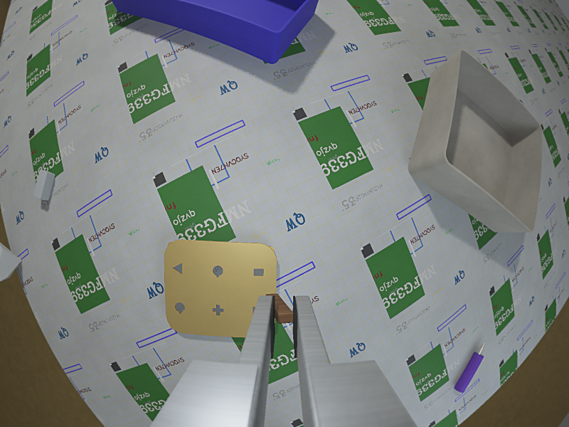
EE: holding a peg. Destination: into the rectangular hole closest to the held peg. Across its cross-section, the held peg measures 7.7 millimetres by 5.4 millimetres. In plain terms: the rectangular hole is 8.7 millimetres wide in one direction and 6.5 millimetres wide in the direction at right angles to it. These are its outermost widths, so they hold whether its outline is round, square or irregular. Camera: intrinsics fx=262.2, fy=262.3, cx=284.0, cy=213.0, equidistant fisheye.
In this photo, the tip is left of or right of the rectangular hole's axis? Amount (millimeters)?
right, 7 mm
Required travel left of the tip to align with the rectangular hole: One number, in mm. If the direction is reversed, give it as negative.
+7
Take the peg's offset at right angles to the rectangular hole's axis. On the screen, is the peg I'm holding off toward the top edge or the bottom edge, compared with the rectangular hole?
bottom
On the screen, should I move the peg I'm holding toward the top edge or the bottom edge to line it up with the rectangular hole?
top
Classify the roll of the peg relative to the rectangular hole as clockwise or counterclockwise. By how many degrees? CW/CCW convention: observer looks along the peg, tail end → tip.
Unclear from this view: probably between 5° clockwise and 23° counterclockwise. A closer look or another angle would help.
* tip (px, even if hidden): (271, 297)
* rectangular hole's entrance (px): (258, 272)
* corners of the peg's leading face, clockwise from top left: (266, 294), (276, 293), (276, 300), (266, 301)
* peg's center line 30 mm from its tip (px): (281, 312)
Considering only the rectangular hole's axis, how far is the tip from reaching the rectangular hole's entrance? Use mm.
Unclear from nearly end-on: about 55 to 80 mm. A side view would settle it.
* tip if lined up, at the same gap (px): (260, 292)
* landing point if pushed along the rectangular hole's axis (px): (266, 276)
